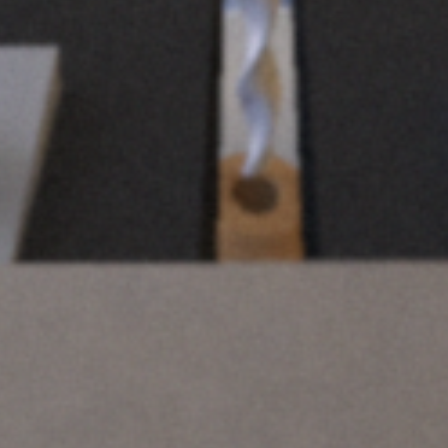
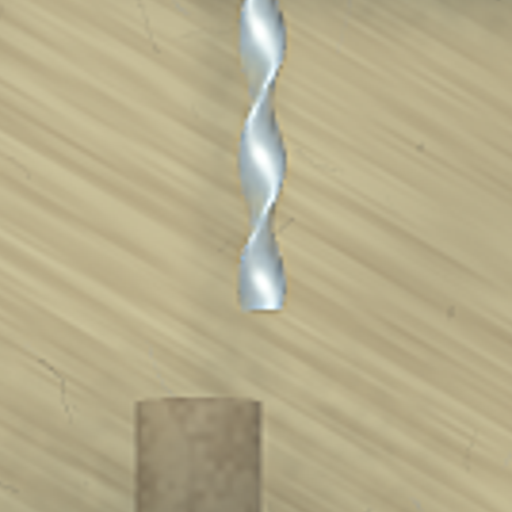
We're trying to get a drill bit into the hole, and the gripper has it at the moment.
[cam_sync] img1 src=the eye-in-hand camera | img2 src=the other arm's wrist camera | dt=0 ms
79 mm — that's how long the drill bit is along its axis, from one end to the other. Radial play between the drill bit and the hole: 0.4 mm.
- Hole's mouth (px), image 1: (256, 191)
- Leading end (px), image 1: (259, 162)
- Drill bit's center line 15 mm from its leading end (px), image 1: (258, 54)
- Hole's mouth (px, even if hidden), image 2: (198, 403)
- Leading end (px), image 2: (261, 310)
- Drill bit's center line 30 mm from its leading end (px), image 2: (262, 41)
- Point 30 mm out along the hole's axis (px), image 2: (198, 138)
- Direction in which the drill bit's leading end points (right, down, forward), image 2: [0.00, 1.00, -0.02]
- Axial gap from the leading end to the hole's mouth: 10.2 mm
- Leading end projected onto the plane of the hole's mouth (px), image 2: (262, 402)
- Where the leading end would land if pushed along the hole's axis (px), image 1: (252, 235)
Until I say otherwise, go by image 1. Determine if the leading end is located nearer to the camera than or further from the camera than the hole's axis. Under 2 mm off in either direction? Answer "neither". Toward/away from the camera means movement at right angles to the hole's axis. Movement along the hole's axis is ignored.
Nearer
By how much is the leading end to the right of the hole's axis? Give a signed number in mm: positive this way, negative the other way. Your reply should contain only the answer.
0.0
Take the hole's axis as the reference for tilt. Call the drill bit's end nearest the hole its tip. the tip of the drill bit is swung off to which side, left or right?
right
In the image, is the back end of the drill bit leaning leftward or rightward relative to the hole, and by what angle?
Leftward, 5°
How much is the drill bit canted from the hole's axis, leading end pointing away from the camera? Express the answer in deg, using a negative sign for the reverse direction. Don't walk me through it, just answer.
+1
